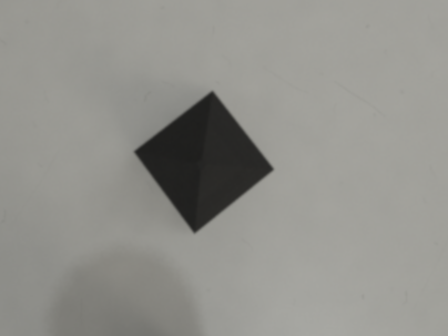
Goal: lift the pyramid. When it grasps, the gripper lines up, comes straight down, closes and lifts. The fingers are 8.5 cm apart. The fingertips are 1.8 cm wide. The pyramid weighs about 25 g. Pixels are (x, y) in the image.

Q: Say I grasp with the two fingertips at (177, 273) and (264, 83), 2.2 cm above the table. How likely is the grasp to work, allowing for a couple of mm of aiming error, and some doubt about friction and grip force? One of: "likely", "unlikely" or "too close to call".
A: unlikely
